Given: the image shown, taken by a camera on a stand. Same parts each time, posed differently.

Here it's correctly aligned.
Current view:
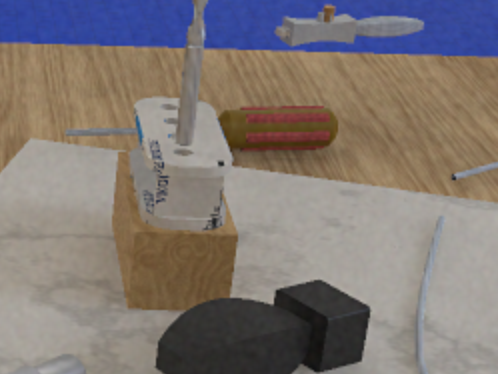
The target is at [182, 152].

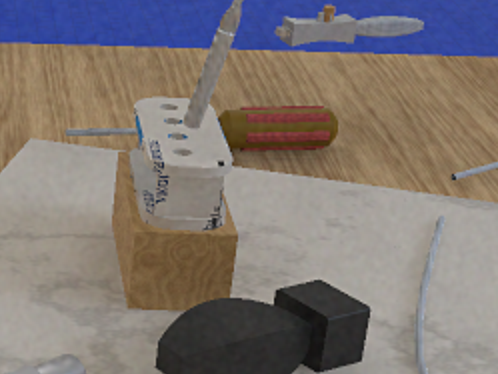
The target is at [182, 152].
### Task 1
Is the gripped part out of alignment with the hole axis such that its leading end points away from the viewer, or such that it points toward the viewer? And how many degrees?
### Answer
0°

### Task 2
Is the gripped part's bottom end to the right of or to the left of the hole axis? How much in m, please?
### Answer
right, 0.002 m

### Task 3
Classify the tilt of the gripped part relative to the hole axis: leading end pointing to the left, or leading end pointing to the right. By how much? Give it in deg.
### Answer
left, 14°
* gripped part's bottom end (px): [190, 126]
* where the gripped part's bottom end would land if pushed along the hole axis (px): [187, 152]
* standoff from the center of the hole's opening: 0.009 m

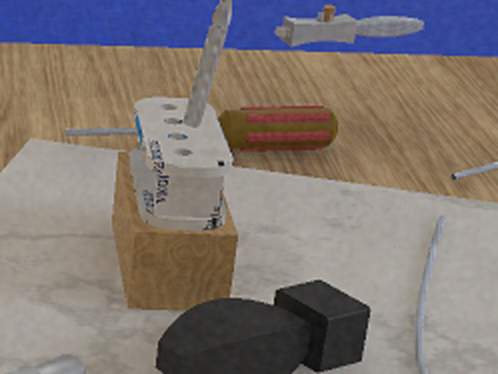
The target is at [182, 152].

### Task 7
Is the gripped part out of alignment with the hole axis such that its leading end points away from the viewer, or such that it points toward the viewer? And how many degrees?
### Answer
toward, 5°

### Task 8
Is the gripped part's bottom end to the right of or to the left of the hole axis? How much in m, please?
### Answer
right, 0.002 m

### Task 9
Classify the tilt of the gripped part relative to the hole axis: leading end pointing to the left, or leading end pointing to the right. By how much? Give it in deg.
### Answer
left, 9°
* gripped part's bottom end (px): [191, 125]
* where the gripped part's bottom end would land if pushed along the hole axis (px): [188, 150]
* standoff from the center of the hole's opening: 0.009 m

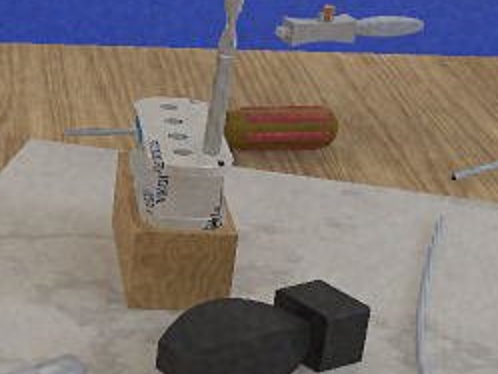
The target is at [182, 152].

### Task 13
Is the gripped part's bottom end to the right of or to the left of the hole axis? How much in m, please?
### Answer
right, 0.009 m

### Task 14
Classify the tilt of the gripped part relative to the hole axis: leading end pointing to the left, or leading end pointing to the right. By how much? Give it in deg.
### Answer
left, 2°
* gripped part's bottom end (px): [211, 152]
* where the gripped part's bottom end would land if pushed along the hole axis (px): [210, 153]
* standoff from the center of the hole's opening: 0.000 m

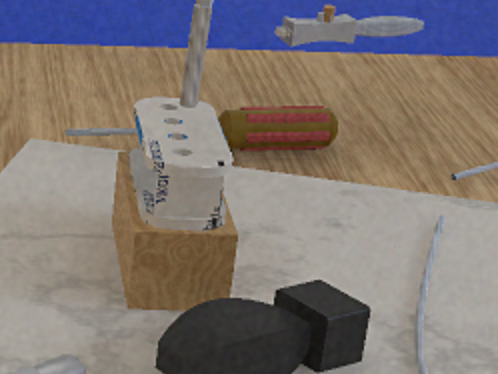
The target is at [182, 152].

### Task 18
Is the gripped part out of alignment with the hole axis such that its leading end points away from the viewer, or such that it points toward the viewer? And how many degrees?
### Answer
toward, 3°

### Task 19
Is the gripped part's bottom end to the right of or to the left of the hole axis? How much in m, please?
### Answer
0.000 m

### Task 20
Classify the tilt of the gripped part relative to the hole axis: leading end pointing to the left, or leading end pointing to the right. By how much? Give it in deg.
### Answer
left, 2°
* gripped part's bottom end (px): [188, 106]
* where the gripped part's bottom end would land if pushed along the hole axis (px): [183, 148]
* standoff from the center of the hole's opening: 0.015 m

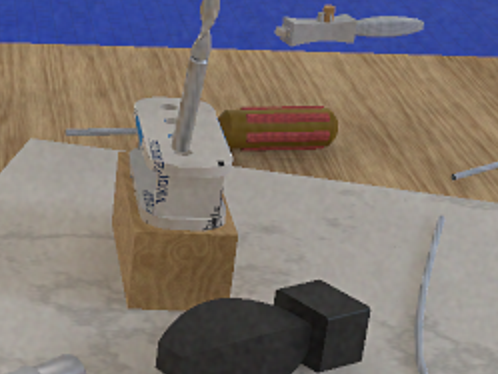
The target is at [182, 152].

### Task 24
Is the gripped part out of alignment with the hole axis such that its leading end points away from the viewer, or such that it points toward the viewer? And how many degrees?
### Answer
away, 13°

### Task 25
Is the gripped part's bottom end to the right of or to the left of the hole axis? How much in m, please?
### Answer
left, 0.001 m

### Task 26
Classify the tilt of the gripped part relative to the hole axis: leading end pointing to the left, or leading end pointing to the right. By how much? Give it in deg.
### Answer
left, 5°
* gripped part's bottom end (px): [180, 148]
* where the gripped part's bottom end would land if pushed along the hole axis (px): [178, 162]
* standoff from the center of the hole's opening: 0.005 m

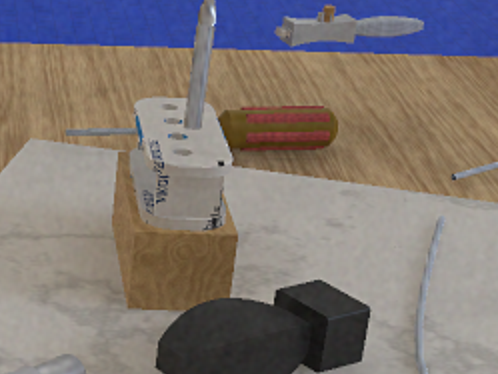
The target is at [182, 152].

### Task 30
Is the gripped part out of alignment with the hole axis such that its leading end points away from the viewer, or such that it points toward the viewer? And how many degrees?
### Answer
toward, 18°

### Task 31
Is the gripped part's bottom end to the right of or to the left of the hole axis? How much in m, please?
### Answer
right, 0.002 m

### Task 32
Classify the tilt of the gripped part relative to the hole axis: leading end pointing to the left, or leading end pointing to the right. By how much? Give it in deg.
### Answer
left, 1°
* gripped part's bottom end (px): [192, 129]
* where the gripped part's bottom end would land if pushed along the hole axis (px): [189, 153]
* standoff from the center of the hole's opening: 0.008 m

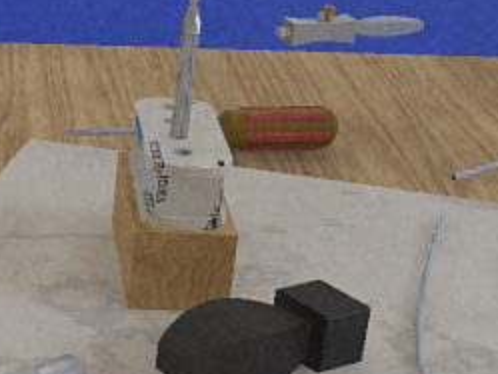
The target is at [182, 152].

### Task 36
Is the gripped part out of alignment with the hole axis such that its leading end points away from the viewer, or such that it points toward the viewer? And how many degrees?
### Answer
toward, 13°

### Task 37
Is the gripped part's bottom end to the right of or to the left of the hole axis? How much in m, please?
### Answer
left, 0.002 m

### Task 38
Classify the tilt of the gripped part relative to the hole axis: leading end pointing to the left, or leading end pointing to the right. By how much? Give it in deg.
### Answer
0°
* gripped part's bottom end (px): [178, 137]
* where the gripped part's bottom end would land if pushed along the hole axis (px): [177, 149]
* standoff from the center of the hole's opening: 0.004 m
